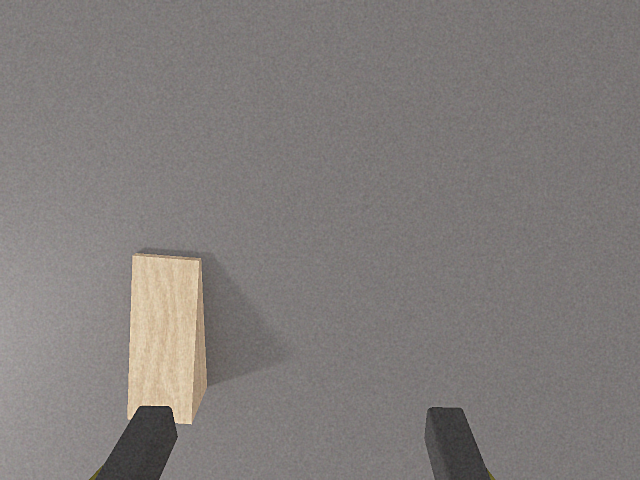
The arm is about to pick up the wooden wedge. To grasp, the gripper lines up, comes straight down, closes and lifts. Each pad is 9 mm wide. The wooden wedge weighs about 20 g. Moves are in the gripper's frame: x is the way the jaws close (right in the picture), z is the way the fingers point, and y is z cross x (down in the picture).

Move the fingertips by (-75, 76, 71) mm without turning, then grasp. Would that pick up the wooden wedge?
No.
